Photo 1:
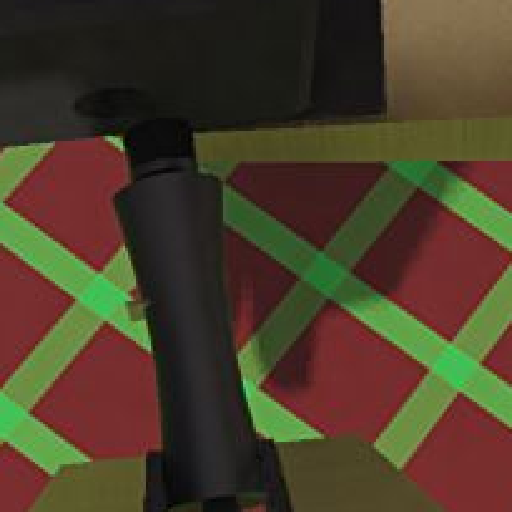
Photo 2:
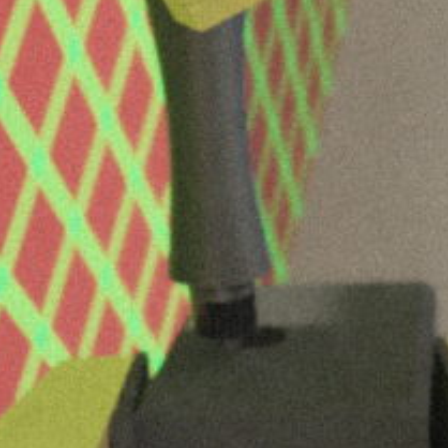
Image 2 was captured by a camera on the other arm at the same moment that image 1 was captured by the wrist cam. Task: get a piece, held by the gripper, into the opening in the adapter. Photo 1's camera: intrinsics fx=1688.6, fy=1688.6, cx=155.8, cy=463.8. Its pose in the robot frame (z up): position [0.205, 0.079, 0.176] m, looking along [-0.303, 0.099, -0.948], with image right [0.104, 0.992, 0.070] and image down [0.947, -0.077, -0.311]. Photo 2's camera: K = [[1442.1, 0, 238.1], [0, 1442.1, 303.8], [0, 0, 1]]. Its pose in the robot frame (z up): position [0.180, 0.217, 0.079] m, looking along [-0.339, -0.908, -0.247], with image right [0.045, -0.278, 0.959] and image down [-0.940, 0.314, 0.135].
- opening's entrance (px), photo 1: (114, 105)
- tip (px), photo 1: (157, 131)
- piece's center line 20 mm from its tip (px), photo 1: (193, 350)
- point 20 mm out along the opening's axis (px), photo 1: (135, 327)
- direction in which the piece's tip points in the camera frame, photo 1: [-0.16, -0.97, 0.19]
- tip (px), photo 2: (224, 327)
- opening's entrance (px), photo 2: (249, 335)
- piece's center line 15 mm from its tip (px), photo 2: (211, 172)
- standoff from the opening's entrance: 2.1 mm
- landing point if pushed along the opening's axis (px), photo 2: (226, 348)
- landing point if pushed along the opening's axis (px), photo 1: (154, 108)

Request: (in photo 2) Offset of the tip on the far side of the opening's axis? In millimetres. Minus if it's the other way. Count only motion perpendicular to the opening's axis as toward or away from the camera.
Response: -3.1

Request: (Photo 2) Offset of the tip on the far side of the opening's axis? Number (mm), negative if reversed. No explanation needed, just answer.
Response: -3.1

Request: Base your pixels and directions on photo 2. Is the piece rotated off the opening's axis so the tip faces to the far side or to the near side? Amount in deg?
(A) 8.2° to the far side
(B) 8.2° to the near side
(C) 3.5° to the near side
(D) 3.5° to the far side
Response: D

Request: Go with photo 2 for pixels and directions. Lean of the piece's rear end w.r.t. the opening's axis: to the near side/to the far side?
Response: near side

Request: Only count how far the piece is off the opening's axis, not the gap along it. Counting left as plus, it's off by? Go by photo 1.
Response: -3.5 mm

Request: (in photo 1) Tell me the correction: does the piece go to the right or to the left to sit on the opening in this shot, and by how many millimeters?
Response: To the left, 3.5 millimeters
